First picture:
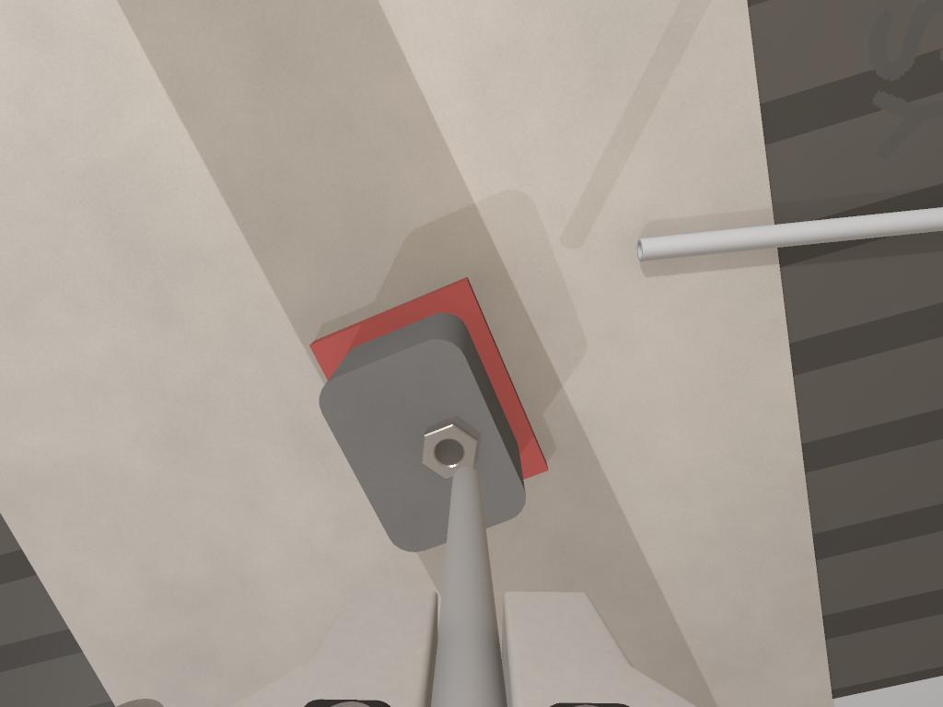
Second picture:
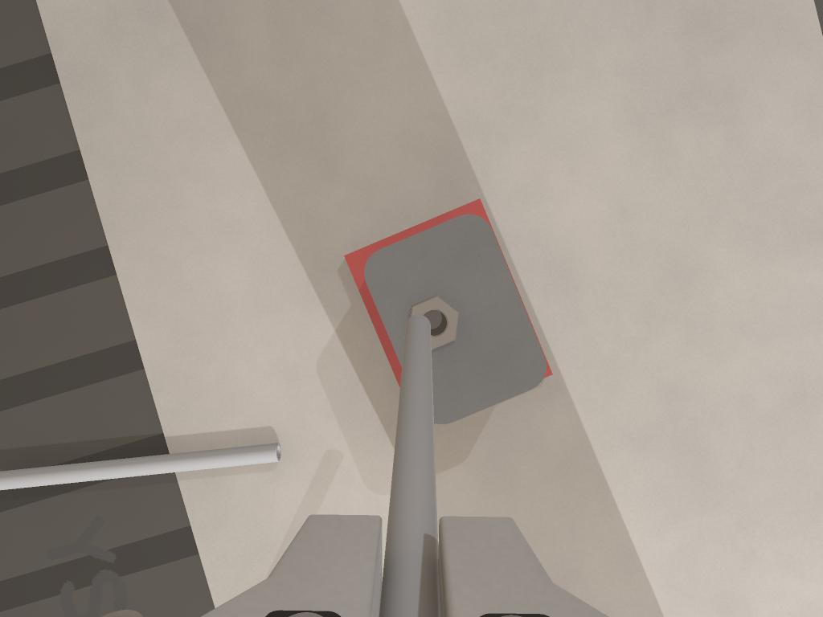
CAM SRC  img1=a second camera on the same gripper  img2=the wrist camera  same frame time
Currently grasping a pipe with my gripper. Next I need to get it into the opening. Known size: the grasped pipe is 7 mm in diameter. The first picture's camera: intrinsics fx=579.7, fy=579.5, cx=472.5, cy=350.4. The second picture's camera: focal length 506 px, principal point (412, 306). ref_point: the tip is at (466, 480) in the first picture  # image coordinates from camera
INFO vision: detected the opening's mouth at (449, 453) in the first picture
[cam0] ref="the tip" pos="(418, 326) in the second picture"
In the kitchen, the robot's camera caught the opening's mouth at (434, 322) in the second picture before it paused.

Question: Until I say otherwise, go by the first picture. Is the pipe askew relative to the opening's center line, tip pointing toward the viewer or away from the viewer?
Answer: Away
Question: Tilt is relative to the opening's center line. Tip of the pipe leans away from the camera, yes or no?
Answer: Yes
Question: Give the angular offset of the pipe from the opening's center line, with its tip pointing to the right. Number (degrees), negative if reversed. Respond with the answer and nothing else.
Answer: 0
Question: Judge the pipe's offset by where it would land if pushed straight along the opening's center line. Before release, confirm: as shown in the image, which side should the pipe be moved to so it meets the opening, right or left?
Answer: Left
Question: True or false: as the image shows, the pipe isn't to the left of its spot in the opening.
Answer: True
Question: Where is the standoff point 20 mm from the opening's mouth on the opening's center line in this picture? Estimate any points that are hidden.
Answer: (445, 490)
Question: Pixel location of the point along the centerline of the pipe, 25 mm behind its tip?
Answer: (466, 506)
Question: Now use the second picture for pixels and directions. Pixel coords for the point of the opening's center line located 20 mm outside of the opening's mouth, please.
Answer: (437, 327)
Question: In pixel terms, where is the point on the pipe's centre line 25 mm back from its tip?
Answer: (417, 364)
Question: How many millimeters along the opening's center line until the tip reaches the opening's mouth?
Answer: 14.9 mm
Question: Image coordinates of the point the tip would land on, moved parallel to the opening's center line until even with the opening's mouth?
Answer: (417, 322)
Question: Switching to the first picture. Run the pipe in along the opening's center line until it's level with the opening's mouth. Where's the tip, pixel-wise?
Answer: (467, 453)
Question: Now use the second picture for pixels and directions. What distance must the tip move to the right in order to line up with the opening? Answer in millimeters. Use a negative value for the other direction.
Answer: 5.1
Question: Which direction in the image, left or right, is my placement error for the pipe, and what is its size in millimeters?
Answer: Left, 5.1 mm
